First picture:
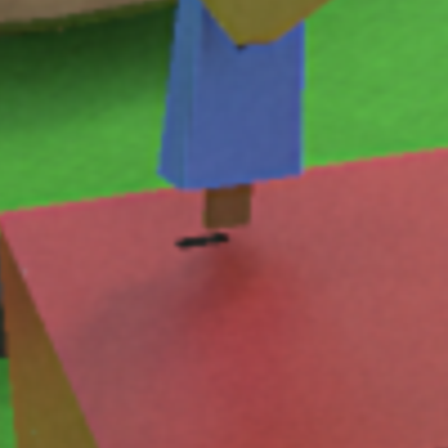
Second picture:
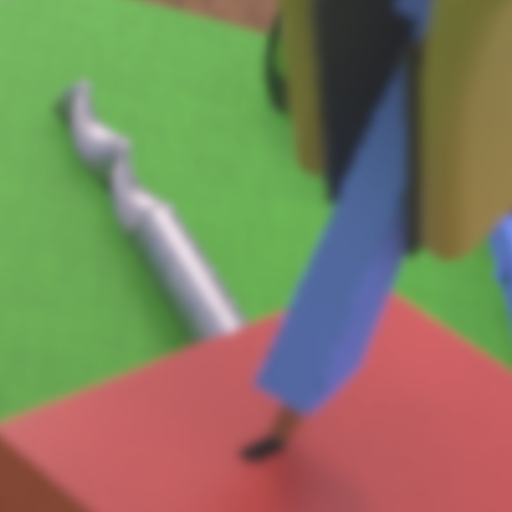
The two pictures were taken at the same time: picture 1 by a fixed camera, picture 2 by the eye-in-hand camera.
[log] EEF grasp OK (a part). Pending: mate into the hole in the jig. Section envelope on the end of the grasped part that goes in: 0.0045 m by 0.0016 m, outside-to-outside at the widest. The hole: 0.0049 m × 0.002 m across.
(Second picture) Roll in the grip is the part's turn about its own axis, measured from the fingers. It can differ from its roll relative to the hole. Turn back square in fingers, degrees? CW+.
+15°
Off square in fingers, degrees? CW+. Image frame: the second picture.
-15°
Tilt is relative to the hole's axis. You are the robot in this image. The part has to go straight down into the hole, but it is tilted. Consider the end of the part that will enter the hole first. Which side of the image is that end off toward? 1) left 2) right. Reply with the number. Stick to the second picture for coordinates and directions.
1
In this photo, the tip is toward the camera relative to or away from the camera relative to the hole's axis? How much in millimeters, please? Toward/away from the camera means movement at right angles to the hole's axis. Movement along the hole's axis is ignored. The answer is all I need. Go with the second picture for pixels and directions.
Away, 1.9 mm
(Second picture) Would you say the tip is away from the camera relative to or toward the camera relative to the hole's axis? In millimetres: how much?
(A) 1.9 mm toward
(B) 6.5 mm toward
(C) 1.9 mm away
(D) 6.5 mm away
C
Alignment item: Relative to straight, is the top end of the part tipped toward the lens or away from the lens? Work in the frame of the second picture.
The top end is tipped 7° away from the lens.
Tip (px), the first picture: [225, 224]
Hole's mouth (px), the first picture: [202, 240]
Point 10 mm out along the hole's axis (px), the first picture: [196, 134]
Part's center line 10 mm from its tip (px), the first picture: [233, 116]
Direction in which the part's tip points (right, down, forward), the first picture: [-0.07, 0.92, 0.38]
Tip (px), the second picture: [285, 428]
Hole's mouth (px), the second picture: [262, 449]
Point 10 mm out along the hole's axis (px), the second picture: [303, 340]
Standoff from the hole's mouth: 1.2 mm
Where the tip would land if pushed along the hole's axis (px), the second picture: [281, 440]
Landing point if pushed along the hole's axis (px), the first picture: [226, 237]
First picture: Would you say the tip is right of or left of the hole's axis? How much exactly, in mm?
Right, 2.1 mm
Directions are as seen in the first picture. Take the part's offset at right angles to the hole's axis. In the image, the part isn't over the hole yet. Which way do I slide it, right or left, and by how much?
Left, 2.1 mm
